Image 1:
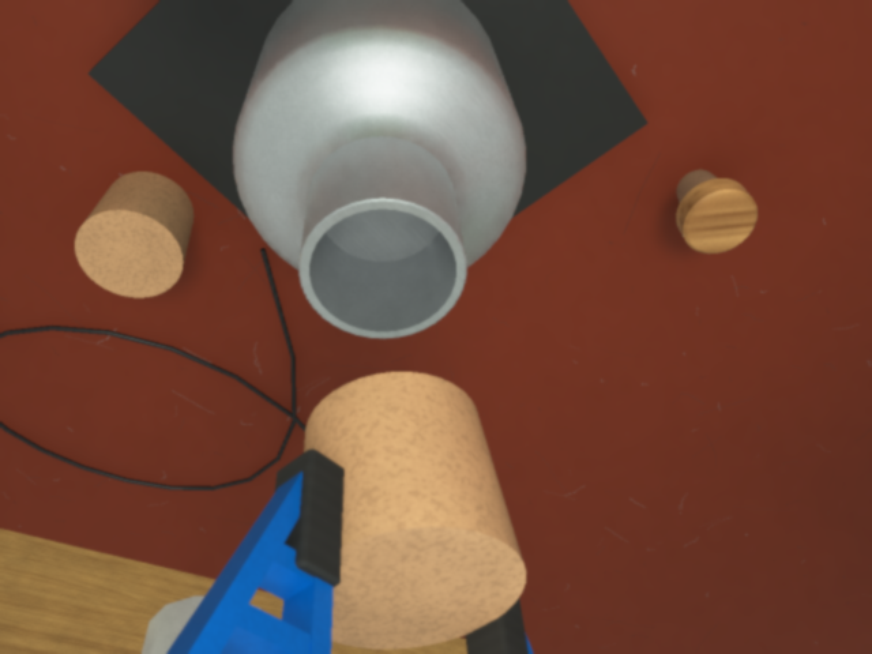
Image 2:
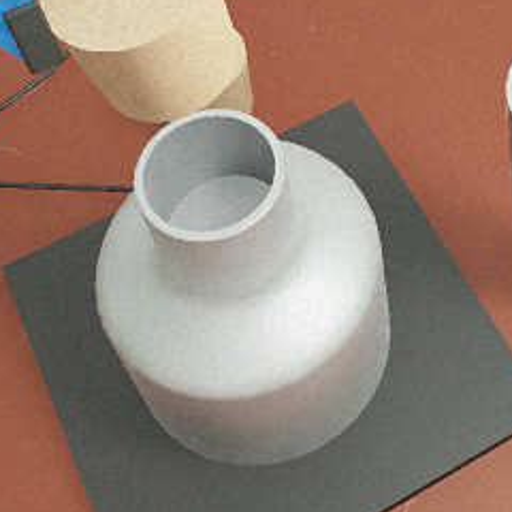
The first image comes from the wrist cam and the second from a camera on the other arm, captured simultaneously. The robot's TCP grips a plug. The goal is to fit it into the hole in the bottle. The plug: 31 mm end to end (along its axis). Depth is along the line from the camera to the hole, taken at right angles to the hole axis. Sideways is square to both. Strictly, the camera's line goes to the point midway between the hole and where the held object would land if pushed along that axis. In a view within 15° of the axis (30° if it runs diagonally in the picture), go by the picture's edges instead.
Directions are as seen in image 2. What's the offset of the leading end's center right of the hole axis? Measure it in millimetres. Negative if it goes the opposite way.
-0.7
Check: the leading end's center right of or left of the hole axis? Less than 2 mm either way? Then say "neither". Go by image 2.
neither
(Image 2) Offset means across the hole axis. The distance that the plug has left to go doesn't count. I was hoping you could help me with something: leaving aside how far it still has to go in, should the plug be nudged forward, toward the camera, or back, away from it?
back
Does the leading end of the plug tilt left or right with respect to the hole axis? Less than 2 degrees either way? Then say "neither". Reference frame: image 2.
Right
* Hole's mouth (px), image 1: (383, 274)
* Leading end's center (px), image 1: (393, 433)
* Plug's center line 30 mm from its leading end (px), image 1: (410, 587)
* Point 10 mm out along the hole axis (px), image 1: (384, 299)
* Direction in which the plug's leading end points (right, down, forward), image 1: [-0.13, -0.67, 0.73]
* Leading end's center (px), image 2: (169, 60)
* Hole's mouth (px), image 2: (209, 171)
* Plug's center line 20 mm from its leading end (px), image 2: (141, 9)
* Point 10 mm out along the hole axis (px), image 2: (202, 151)
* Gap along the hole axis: 50.3 mm
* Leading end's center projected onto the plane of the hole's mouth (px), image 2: (207, 175)
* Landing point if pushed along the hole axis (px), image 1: (388, 274)
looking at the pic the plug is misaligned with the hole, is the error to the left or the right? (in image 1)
to the right
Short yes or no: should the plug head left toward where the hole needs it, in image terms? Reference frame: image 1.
Yes
